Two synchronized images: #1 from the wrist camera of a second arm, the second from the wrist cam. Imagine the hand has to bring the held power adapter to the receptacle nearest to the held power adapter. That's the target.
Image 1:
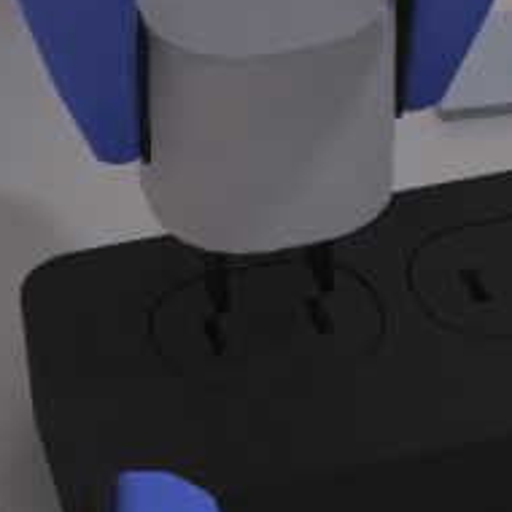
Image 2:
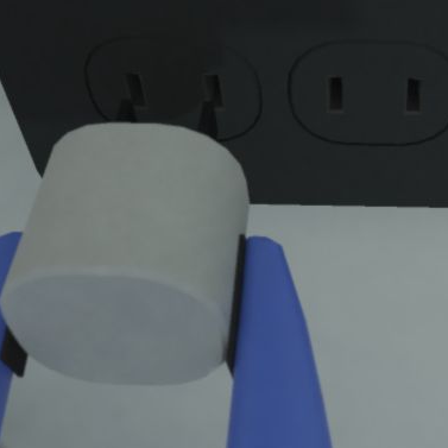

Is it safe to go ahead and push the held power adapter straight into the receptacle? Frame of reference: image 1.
Yes. It's lined up and straight, so guide it straight in.
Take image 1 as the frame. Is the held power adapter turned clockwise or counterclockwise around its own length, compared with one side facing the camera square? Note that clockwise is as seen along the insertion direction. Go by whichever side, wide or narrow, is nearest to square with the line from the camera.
Counterclockwise
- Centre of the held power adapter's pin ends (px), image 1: (268, 288)
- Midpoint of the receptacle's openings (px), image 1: (267, 322)
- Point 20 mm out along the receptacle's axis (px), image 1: (263, 187)
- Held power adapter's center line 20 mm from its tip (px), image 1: (264, 151)
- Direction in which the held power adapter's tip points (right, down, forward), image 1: [0.03, 0.73, 0.68]
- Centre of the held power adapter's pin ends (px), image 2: (171, 113)
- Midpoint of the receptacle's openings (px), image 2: (174, 92)
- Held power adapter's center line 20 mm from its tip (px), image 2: (147, 208)
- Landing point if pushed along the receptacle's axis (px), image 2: (176, 92)
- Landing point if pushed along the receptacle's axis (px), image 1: (269, 321)
